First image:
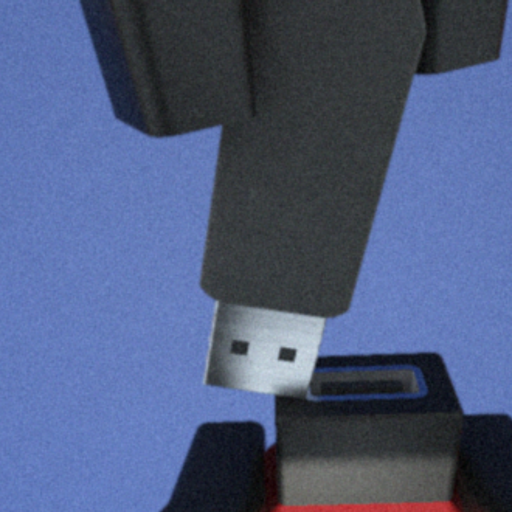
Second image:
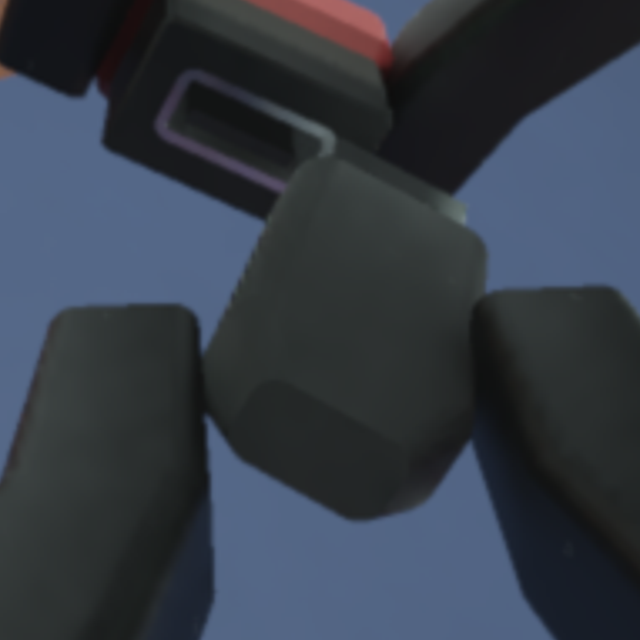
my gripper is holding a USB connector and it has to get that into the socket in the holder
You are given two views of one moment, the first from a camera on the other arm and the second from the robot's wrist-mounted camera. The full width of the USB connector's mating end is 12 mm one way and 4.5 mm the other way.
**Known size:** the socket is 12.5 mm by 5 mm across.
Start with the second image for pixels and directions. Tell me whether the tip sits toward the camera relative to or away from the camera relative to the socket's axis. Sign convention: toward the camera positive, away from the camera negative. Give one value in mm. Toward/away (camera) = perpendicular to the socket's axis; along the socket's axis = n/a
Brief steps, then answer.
The second image: tip at [389, 191], socket at [245, 134]
The first image: tip at [254, 382], socket at [362, 382]
Let g be the gap along the axis, d the offset away from the second image's camera, and s the offset to the right in the second image
s ≈ 10.9 mm
In the second image it looks 5.4 mm out along the axis: 0.39 g + 0.91 d - 0.1 s = 5.4
In the first image it looks -0.5 mm out along the axis: 0.83 g + 0.4 d - 0.39 s = -0.5
Solving: g = 1.4 mm, d = 6.5 mm
So: -6.5
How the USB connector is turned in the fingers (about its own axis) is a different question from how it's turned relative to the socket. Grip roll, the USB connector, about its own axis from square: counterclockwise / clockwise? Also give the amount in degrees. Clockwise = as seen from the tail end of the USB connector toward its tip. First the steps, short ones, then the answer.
Across its tip, its midline runs from [324, 157] to [454, 226]
Square in the fingers, that would run from [316, 189] to [464, 194]
So it's rolled about 29° clockwise
So: Clockwise, 29°
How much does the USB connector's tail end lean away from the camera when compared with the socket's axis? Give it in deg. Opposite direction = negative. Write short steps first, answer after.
Tip at [389, 191]
30 mm back along its center line: [348, 340]
If it were straight, that would be at [436, 386]
The difference has a component of 50.5 px toward the camera
At about 13.02 px/mm, that's 50.5 / 13.02 = 3.9 mm
Its tail end leans asin(3.9 / 30) = 7° that way, so its tip points away from the camera
So: -7
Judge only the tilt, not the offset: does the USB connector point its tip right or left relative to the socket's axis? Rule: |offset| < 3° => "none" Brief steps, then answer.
Tip at [389, 191]
30 mm back along its center line: [348, 340]
If it were straight, that would be at [436, 386]
The difference has a component of 81.0 px left
At about 15.6 px/mm, that's 81.0 / 15.6 = 5.2 mm
Its tail end leans asin(5.2 / 30) = 10° that way, so its tip points right
So: Right
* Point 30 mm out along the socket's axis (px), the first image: [373, 121]
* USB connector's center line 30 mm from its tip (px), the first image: [309, 120]
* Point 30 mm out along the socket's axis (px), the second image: [254, 312]
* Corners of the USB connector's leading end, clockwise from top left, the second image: [337, 135], [468, 204], [440, 248], [312, 179]
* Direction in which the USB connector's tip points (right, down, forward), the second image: [0.29, -0.33, 0.90]
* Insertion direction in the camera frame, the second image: [0.10, -0.43, 0.90]
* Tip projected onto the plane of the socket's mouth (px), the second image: [387, 184]
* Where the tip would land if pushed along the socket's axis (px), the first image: [255, 392]
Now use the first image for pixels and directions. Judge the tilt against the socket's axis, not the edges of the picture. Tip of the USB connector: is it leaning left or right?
Left.
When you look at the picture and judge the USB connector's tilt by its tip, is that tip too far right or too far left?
The tip is too far left.
